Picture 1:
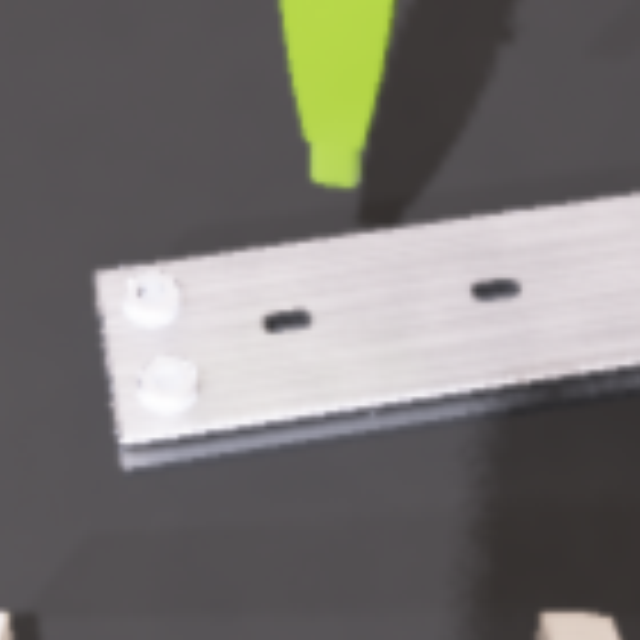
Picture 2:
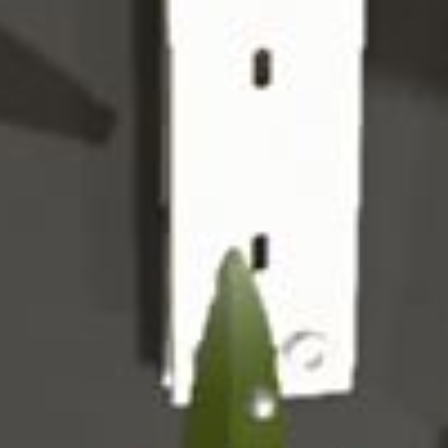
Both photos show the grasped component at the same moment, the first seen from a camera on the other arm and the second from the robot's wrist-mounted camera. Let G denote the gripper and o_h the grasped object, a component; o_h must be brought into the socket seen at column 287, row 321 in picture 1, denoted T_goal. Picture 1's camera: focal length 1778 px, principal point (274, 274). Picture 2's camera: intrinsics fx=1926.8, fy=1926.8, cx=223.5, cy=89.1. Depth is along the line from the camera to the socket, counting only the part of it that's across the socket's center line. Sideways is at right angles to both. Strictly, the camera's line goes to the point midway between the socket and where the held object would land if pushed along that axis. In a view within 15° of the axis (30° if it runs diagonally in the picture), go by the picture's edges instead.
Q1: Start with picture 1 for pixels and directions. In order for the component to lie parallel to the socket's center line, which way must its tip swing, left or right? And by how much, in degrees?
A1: 1.0° left
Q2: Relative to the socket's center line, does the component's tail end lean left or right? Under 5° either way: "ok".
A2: ok
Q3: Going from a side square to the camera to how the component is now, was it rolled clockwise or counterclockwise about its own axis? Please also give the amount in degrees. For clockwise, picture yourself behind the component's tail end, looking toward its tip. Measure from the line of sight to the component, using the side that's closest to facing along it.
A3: Hard to tell from this view: probably between 31.0° clockwise and 2.0° clockwise. A closer look or another angle would help.
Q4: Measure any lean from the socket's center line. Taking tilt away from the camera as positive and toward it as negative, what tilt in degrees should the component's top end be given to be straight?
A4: -10.0°
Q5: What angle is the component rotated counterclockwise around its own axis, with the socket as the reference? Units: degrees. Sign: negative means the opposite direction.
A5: -23.7
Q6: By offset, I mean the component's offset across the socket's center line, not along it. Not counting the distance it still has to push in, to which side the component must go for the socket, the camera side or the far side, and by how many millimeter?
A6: To the camera side, 7.1 mm.
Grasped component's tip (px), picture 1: (335, 178)
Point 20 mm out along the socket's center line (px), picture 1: (289, 194)
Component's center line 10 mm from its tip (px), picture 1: (337, 95)
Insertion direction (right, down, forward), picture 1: [-0.01, 0.60, 0.80]
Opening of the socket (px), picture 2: (260, 252)
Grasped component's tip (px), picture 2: (228, 264)
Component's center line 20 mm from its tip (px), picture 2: (229, 354)
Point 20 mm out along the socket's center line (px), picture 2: (298, 336)
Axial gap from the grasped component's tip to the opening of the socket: 14.0 mm
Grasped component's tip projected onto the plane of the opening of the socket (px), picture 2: (206, 208)
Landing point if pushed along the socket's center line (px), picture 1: (330, 265)
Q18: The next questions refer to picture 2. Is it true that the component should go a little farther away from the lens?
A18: Yes
